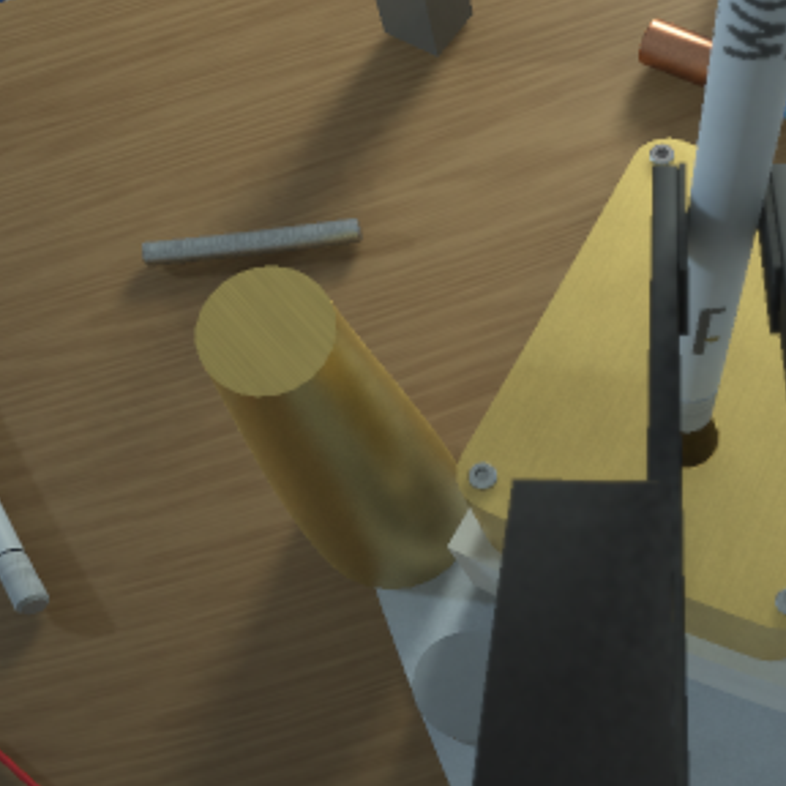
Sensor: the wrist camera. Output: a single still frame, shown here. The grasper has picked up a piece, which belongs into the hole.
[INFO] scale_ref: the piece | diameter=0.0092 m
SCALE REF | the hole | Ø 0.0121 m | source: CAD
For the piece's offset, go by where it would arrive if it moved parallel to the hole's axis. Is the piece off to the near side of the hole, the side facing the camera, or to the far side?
far
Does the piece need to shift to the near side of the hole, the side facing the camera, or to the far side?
near
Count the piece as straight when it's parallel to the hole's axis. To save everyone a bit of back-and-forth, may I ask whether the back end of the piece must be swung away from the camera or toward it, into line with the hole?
Toward
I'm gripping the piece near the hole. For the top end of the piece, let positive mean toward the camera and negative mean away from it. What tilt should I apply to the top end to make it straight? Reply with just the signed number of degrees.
2
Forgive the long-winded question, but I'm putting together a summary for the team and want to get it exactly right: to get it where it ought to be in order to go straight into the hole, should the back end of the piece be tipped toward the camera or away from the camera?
Toward
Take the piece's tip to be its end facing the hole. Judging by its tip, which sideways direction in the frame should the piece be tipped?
Right
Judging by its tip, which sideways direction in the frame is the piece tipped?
Left
